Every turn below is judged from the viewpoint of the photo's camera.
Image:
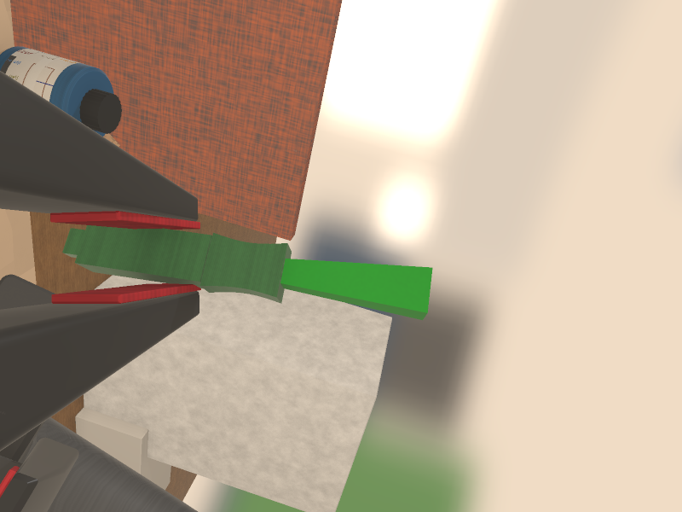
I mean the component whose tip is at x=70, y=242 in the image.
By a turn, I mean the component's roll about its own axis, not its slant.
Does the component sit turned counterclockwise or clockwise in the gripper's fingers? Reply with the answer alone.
clockwise
